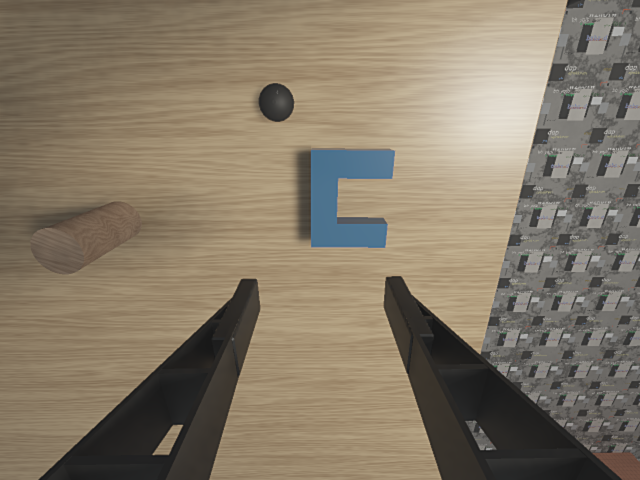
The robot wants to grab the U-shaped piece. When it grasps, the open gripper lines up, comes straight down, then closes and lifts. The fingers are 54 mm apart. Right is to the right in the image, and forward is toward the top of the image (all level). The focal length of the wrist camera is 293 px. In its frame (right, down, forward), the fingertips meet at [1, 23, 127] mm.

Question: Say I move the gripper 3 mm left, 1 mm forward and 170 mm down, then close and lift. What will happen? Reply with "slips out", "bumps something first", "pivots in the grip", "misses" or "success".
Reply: success

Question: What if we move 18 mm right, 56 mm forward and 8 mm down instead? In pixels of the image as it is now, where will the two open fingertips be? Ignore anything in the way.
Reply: [299, 157] and [439, 155]

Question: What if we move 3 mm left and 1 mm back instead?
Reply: [252, 296] and [377, 294]

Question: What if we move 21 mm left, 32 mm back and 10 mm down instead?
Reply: [225, 338] and [332, 336]

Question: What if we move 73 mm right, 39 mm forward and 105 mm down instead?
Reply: [383, 168] and [459, 166]

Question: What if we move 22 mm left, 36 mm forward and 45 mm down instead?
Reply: [228, 190] and [330, 188]

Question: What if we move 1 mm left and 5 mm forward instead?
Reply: [255, 283] and [382, 281]

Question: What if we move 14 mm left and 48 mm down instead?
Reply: [250, 250] and [342, 248]

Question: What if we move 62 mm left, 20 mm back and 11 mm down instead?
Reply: [140, 318] and [250, 316]
